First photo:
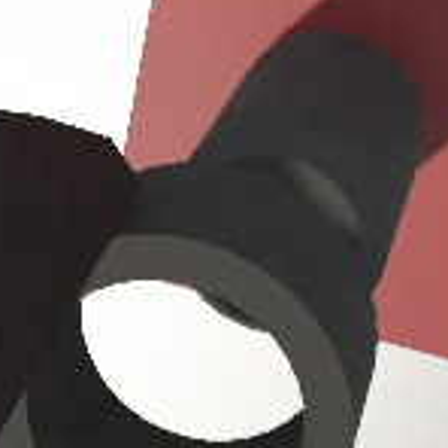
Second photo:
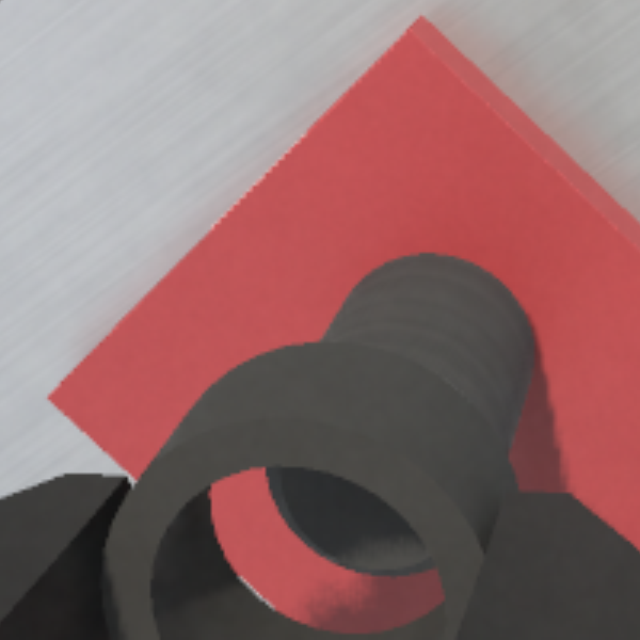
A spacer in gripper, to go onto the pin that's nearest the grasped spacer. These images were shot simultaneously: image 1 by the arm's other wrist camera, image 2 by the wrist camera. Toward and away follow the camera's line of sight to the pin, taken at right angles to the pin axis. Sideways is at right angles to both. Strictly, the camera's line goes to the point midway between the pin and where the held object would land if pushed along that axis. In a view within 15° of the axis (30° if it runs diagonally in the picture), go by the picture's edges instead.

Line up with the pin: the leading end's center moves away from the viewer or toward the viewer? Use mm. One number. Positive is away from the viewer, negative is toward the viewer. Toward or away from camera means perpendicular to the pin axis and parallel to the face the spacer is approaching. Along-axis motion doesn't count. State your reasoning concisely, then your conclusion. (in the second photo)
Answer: The second photo: leading end at (343, 510), pin at (375, 481)
The first photo: leading end at (207, 322), pin at (271, 242)
Let g be the gap along the axis, d the offset away from the second photo's camera, and s the offset to the right in the second photo
s ≈ -1.4 mm
In the second photo it looks 2.7 mm out along the axis: 0.56 g + 0.83 d + 0.01 s = 2.7
In the first photo it looks 7.5 mm out along the axis: 0.54 g - 0.46 d - 0.7 s = 7.5
Solving: g = 9.4 mm, d = -3.1 mm
=> 3.1

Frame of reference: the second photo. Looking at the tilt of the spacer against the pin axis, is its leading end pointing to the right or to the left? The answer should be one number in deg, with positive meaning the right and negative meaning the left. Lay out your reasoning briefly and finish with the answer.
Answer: Leading end at (343, 510)
10 mm back along its center line: (301, 595)
If it were straight, that would be at (303, 594)
The difference has a component of 1.3 px to the left
At about 14.44 px/mm, that's 1.3 / 14.44 = 0.1 mm
Its rear end leans asin(0.1 / 10) = 1° that way, so its leading end points to the right
=> 1

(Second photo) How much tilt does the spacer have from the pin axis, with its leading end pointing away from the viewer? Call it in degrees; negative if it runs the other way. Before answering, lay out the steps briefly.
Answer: If it were straight, the spacer would be seen about 35° from end-on
It's seen about 36° from end-on
Its rear end leans 36 - 35 = 1° away from the viewer, so its leading end points toward the viewer
=> -1

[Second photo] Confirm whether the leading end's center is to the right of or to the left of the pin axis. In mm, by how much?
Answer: 1.4 mm left
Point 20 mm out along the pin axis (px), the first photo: (200, 388)
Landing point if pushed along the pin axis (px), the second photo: (374, 443)
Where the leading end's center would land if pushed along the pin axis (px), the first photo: (240, 259)

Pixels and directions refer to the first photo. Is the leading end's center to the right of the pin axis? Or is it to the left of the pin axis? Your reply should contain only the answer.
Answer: Left

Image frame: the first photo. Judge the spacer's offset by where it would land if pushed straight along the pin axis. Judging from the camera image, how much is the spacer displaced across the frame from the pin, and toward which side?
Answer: 1.8 mm toward the left
